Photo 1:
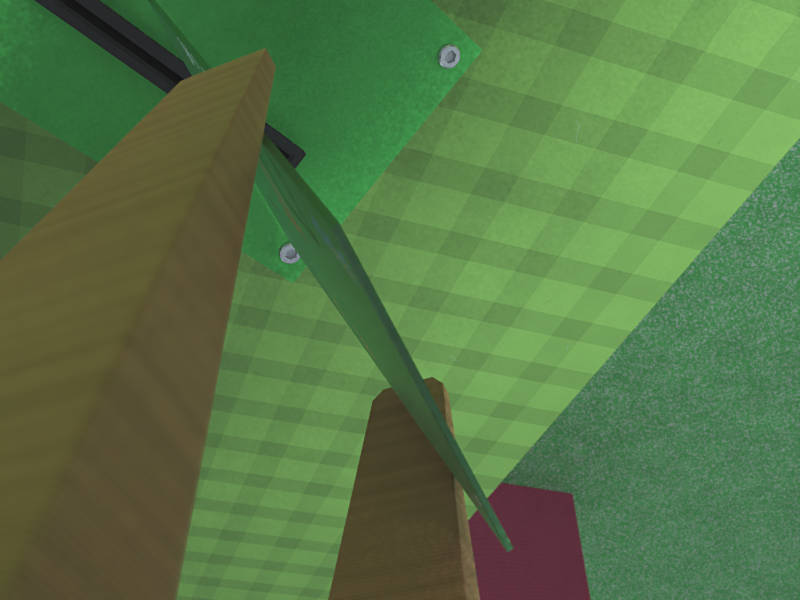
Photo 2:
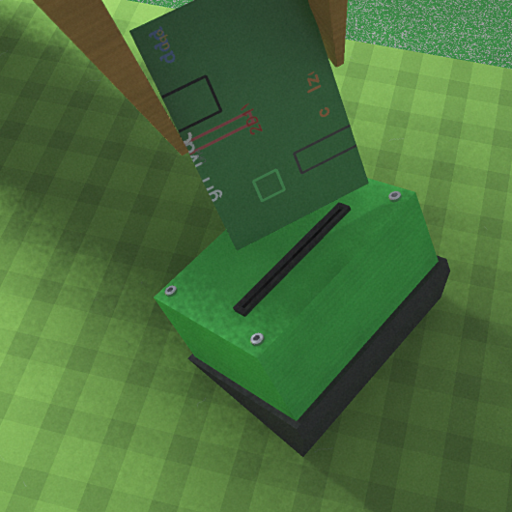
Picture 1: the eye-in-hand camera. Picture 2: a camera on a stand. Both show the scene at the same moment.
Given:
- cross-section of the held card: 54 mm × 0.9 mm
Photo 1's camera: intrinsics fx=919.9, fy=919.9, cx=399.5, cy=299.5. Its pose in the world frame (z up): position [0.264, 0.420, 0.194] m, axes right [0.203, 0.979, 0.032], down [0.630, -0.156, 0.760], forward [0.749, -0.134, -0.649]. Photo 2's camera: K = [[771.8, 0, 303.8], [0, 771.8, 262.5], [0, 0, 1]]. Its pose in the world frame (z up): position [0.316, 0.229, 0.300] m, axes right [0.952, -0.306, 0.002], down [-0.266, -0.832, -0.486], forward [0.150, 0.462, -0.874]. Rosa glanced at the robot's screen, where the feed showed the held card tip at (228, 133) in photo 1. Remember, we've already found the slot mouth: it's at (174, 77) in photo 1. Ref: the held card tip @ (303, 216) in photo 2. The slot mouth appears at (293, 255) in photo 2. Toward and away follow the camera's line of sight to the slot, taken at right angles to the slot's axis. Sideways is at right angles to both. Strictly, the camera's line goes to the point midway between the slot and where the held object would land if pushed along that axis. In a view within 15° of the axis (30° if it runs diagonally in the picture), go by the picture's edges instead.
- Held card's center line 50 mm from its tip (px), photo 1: (323, 261)
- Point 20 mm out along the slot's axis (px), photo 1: (193, 111)
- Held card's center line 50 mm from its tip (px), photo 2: (255, 97)
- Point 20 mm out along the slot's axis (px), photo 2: (273, 215)
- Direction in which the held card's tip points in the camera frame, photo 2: [0.31, 0.73, 0.61]
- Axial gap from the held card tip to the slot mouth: 10.7 mm
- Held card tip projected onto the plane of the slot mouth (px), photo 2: (313, 237)
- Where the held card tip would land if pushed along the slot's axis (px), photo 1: (216, 114)
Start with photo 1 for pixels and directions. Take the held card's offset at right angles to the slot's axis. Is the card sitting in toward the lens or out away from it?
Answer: out
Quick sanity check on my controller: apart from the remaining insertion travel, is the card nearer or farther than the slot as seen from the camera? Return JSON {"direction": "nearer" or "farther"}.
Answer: {"direction": "farther"}
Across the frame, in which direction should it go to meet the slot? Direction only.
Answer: left
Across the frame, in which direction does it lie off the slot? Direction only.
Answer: right
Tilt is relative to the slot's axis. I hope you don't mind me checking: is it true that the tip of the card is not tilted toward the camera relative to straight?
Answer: No
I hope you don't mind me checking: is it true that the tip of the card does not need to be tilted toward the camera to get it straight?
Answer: Yes
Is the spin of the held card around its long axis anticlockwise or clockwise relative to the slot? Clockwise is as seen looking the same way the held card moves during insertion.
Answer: Clockwise
